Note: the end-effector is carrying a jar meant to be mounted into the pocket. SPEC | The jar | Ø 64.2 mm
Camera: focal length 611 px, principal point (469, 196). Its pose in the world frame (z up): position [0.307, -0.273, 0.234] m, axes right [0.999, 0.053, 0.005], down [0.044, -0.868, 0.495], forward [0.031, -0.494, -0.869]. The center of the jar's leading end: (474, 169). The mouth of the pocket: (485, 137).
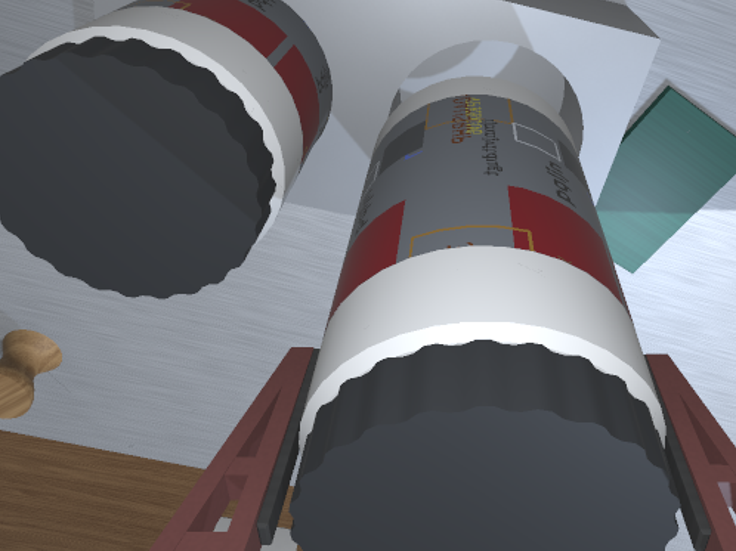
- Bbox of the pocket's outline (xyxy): [387, 40, 583, 220]
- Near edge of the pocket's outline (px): (481, 40)
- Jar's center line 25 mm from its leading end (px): (475, 213)
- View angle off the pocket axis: 24°
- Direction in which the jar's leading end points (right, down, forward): [-0.01, -0.53, 0.85]
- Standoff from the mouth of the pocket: 15.0 mm
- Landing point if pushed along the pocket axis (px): (473, 149)
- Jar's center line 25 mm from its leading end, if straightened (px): (475, 210)
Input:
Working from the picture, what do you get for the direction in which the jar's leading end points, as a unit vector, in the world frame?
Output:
[0.00, 0.04, -1.00]
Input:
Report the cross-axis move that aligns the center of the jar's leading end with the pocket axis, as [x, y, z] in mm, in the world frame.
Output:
[3.5, 4.5, 0.0]
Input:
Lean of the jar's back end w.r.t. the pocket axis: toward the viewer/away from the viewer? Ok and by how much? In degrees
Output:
3° away
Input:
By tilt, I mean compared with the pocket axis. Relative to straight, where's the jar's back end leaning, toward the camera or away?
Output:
It's leaning away from the camera.
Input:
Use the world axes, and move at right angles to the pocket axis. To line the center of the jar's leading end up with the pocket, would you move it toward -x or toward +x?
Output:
+x
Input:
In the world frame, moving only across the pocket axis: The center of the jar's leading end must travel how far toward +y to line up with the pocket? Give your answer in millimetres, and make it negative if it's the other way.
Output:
4.5
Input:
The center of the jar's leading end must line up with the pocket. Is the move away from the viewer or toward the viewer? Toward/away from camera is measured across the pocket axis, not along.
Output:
Toward
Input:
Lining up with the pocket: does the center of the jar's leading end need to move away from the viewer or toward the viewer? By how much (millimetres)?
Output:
4.2 mm toward
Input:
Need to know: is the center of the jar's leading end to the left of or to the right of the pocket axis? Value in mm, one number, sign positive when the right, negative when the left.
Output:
-4.0
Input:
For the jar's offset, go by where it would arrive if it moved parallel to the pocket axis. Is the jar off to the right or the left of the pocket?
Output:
It's off to the left.
